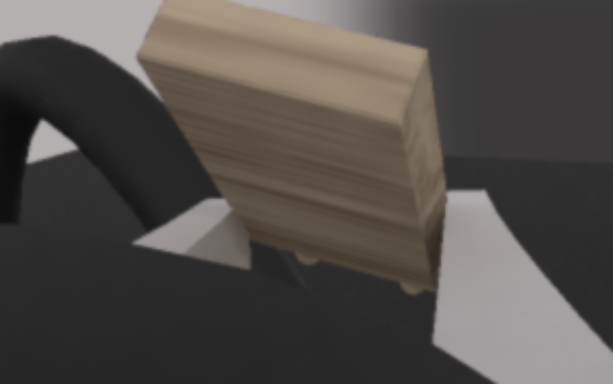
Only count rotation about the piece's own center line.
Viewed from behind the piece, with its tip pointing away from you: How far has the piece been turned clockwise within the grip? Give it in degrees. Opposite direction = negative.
18
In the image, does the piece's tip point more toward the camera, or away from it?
away
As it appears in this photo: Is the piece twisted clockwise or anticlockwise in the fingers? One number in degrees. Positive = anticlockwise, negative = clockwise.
-18
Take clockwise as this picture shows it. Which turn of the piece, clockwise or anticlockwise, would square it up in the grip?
anticlockwise
